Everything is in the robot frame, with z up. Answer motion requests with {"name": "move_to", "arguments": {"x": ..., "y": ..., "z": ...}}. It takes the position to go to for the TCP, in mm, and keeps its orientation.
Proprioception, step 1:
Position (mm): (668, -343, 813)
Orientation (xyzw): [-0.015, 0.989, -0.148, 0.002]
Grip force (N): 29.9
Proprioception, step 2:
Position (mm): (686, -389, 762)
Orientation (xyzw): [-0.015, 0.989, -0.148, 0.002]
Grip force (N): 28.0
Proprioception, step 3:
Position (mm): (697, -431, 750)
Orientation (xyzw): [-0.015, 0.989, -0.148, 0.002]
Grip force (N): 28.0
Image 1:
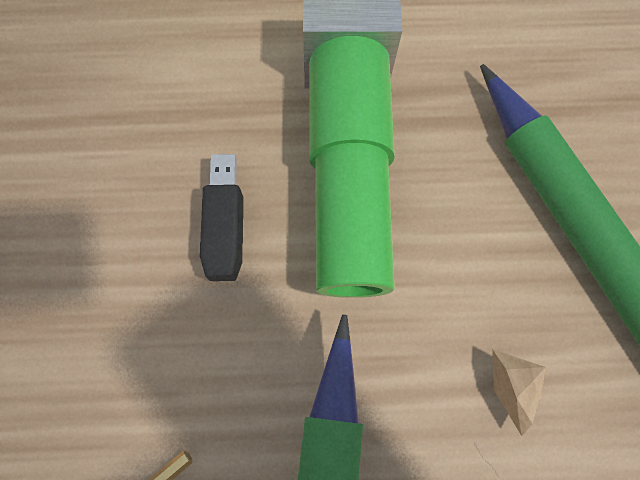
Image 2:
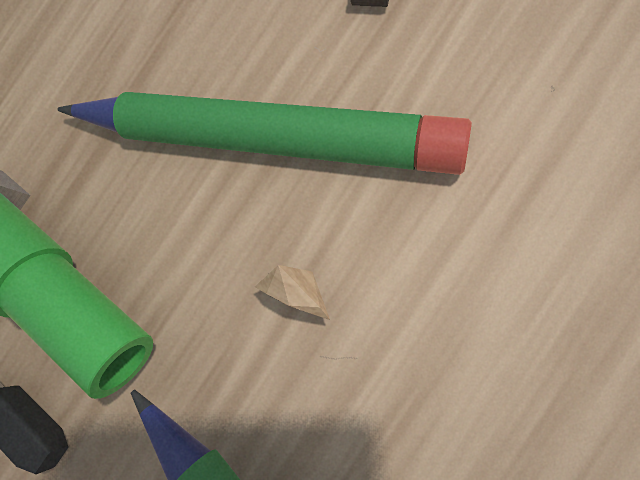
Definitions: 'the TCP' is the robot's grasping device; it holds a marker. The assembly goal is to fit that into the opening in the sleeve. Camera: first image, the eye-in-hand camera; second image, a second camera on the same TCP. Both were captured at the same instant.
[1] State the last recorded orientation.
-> [-0.015, 0.989, -0.148, 0.002]
